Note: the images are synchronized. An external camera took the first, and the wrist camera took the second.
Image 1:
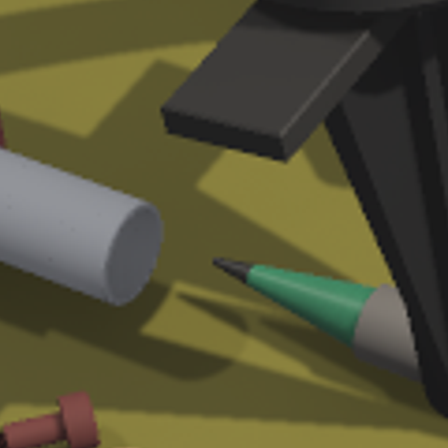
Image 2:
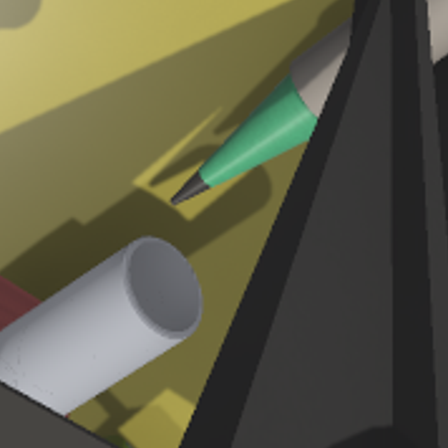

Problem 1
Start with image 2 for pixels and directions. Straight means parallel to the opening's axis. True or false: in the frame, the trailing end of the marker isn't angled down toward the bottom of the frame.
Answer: True
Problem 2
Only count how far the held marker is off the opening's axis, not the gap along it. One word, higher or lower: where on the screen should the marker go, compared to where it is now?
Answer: lower
